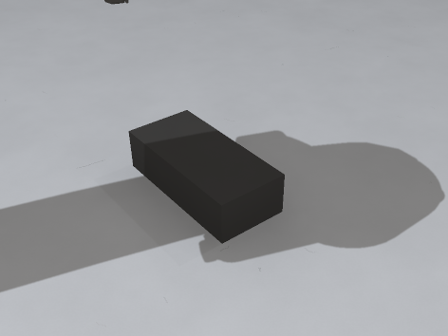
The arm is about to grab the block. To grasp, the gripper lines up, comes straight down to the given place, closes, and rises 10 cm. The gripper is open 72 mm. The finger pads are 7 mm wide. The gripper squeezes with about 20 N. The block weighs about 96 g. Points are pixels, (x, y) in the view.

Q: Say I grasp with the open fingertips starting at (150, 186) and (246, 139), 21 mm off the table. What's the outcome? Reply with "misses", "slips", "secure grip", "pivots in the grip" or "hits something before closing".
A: secure grip
